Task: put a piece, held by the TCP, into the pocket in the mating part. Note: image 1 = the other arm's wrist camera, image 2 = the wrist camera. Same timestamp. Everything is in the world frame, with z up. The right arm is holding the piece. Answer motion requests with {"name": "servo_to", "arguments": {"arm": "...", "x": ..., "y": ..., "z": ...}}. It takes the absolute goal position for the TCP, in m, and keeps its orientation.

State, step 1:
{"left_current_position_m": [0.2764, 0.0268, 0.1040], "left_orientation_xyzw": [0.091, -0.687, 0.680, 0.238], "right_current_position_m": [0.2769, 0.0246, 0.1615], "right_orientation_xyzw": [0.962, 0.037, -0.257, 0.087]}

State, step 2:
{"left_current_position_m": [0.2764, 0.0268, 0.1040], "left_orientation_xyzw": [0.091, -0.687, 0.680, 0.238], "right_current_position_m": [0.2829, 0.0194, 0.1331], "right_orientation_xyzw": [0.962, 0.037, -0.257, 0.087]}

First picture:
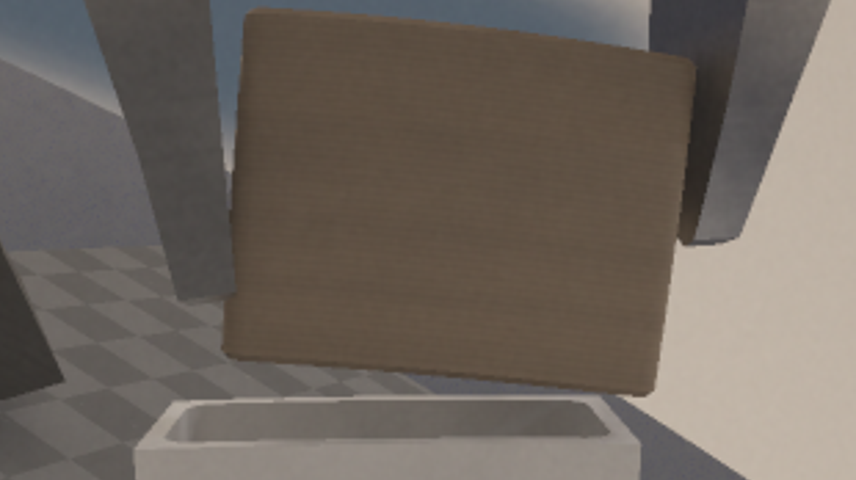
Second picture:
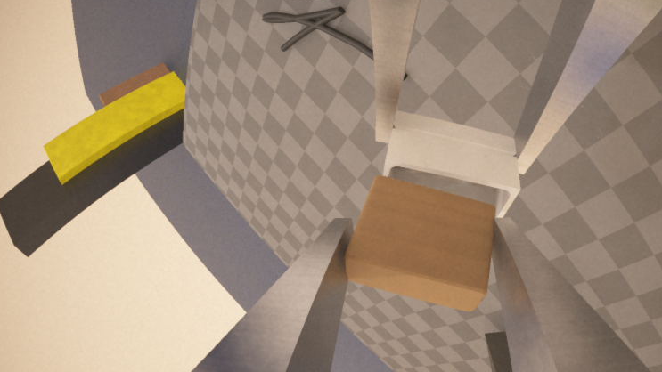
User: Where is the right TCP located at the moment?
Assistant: [0.2829, 0.0194, 0.1331]
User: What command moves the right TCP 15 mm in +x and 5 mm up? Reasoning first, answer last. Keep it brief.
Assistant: Now at [0.2829, 0.0194, 0.1331]
Move by [0.0150, 0.0000, 0.0050]
x: 0.2829 + 0.0150 = 0.2979
y: 0.0194 + 0.0000 = 0.0194
z: 0.1331 + 0.0050 = 0.1381
=> {"name": "servo_to", "arguments": {"arm": "right", "x": 0.2979, "y": 0.0194, "z": 0.1381}}
